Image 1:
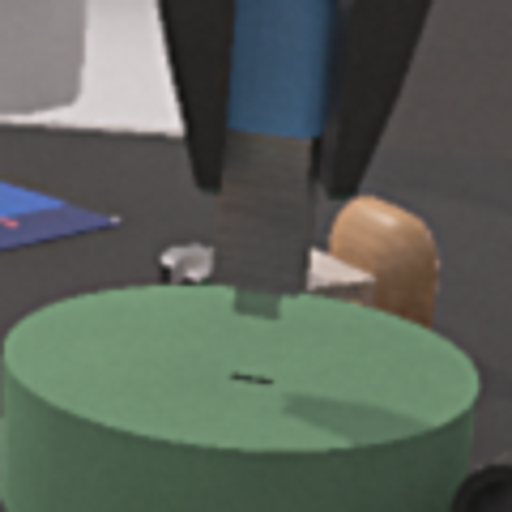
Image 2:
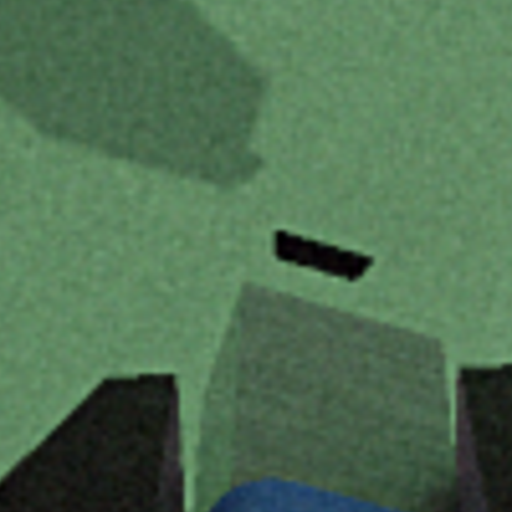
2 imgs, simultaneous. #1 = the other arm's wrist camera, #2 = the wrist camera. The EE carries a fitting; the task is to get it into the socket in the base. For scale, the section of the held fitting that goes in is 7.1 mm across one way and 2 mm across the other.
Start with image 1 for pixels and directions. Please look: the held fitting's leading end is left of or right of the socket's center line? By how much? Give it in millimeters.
0.0 mm
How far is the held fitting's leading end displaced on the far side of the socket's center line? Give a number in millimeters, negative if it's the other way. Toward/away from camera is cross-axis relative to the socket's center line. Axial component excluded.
+0.1
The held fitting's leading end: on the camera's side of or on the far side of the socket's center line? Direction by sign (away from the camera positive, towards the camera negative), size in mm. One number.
+0.1
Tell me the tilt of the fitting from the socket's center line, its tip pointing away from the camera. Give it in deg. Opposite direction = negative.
+1
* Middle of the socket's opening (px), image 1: (251, 379)
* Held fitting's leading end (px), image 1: (256, 315)
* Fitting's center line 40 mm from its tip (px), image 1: (279, 51)
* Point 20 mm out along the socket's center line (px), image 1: (261, 251)
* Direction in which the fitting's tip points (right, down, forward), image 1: [-0.08, 0.96, 0.26]
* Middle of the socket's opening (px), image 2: (320, 257)
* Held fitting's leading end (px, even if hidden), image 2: (321, 328)
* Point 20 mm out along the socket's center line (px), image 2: (324, 406)
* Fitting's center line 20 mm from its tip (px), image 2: (323, 495)
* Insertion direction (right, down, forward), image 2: [-0.03, -0.42, 0.91]
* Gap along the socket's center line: 10.1 mm
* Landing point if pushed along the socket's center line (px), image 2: (320, 257)
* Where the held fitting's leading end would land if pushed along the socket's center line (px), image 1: (251, 378)
